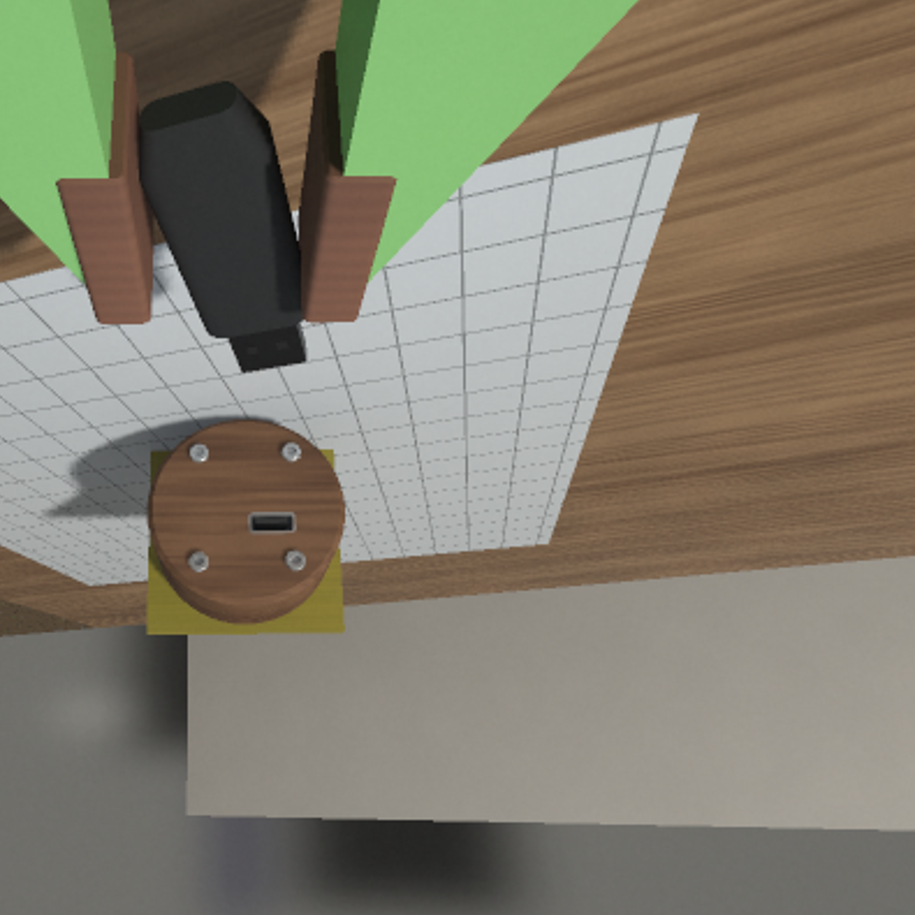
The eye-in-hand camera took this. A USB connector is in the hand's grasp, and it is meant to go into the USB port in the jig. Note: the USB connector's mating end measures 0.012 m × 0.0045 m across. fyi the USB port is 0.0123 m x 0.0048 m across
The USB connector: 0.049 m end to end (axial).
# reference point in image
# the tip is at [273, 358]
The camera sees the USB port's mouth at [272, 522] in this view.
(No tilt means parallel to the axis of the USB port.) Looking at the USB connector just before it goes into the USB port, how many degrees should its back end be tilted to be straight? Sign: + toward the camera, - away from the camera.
+6°
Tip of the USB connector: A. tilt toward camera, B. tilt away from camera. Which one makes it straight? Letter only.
B
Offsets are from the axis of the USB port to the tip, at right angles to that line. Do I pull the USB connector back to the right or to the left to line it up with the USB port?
right
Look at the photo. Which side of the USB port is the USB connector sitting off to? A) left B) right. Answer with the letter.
A
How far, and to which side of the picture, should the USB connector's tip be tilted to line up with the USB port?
17° to the left
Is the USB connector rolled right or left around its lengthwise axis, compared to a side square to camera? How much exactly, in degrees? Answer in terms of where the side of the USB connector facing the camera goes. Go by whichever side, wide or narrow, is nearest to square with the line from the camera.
14° left
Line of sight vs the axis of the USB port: 19°
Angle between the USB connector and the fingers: 18°
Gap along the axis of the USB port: 89.4 mm
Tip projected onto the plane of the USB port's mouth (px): [256, 518]
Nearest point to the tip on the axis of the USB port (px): [300, 365]
